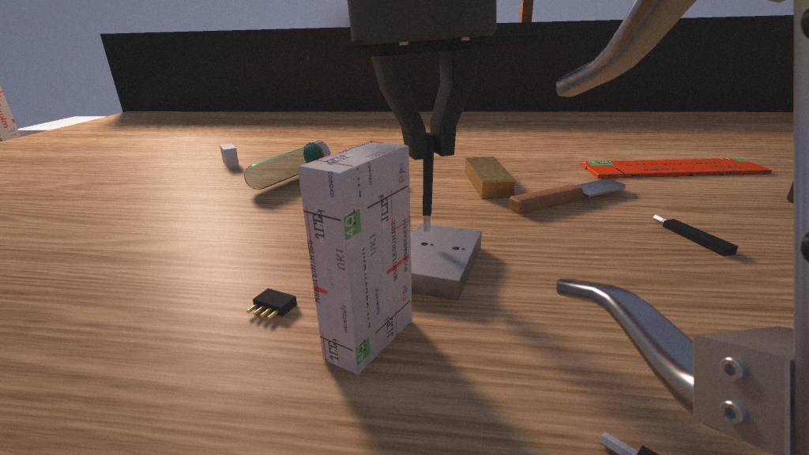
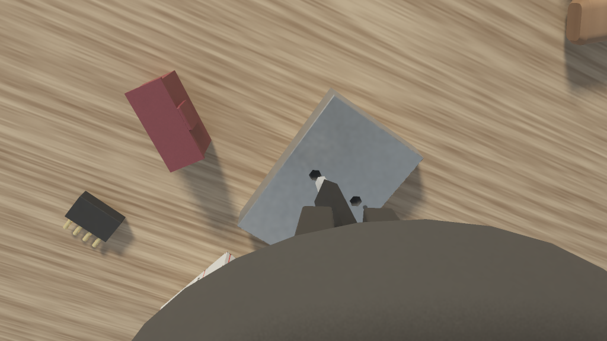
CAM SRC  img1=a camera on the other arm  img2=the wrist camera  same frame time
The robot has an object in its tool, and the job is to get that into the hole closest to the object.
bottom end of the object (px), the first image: [426, 230]
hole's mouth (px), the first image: [424, 243]
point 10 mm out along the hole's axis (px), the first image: [424, 230]
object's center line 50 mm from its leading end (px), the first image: [428, 157]
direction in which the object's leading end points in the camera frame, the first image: [-0.01, 0.94, 0.34]
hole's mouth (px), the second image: [315, 175]
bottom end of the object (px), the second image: [321, 181]
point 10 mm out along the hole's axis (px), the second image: [316, 185]
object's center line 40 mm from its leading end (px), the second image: [337, 224]
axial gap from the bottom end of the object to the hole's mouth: 9.2 mm
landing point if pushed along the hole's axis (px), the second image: [320, 172]
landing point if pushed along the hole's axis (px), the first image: [426, 242]
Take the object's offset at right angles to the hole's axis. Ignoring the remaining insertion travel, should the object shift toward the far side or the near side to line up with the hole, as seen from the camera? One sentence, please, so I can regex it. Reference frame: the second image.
It should shift toward the far side.
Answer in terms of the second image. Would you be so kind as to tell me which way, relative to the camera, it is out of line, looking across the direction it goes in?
Toward the camera
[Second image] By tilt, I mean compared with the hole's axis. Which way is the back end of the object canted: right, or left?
It's canted right.
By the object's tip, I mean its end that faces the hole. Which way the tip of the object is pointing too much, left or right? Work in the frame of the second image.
It points too much to the left.
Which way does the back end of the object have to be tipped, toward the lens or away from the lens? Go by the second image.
Away from the lens
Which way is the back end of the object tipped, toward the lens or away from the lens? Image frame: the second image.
Toward the lens
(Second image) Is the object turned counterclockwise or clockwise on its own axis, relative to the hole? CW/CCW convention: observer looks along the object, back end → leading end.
counterclockwise
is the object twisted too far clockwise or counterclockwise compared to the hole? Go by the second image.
counterclockwise
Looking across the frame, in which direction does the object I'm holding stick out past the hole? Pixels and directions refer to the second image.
To the right.
